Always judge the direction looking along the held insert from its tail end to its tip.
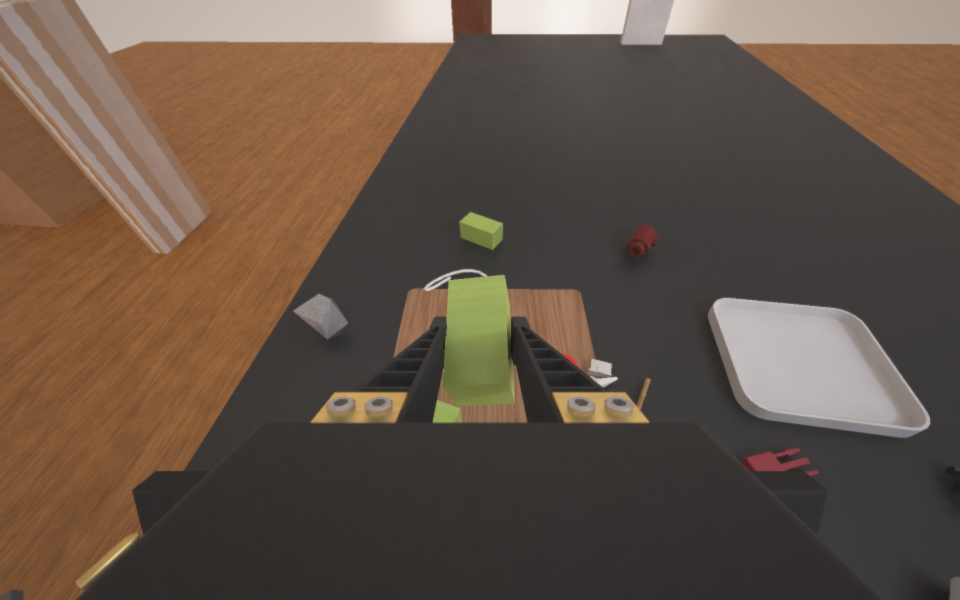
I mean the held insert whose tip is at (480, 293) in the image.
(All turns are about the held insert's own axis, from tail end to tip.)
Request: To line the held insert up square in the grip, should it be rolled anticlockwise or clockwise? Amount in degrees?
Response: 9° clockwise
